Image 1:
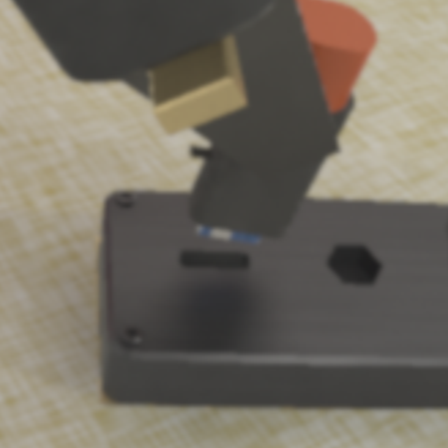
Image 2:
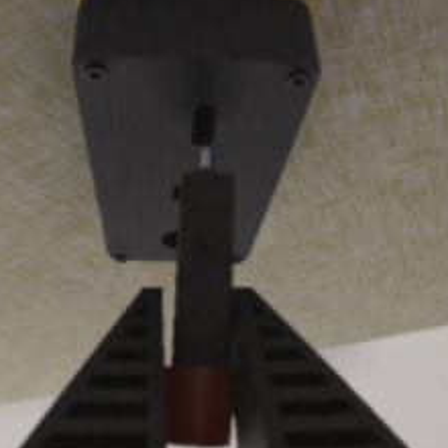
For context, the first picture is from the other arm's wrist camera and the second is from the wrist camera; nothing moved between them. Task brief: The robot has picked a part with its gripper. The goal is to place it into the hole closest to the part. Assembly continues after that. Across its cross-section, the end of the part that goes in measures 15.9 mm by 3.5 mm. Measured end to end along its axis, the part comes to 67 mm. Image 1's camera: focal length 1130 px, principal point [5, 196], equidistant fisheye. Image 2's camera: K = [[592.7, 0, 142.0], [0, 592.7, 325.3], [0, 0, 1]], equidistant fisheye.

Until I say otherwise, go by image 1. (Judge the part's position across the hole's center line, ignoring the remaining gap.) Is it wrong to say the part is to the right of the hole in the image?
No
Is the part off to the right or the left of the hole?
It's off to the right.
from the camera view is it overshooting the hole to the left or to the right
to the right
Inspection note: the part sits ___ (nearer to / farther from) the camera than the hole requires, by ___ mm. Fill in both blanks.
Farther from, 1.0 mm
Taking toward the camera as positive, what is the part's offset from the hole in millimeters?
-1.0 mm
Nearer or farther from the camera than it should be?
farther
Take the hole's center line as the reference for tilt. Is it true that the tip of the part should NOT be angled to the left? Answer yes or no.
yes
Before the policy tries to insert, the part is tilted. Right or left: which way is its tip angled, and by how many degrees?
Left, 10 degrees
